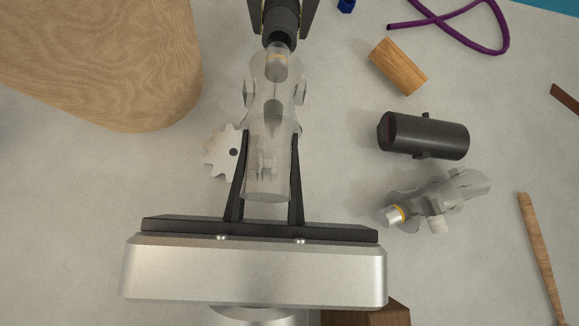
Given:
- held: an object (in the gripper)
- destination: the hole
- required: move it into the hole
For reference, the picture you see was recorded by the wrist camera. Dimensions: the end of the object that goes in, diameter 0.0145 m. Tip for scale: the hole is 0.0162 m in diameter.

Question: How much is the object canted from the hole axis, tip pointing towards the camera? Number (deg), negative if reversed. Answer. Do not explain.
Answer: 0.2
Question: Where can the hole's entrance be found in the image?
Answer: [279, 42]
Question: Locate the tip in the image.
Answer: [278, 50]
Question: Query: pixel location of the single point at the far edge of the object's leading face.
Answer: [277, 58]
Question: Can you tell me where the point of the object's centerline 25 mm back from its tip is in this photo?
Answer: [275, 80]
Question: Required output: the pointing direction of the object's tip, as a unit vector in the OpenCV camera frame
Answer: [0.05, -0.93, 0.36]
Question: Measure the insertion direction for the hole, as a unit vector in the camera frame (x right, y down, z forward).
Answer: [0.05, -0.93, 0.36]
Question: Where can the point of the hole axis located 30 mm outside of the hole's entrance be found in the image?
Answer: [276, 77]
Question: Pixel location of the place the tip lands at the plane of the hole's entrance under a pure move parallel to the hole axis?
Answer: [279, 42]
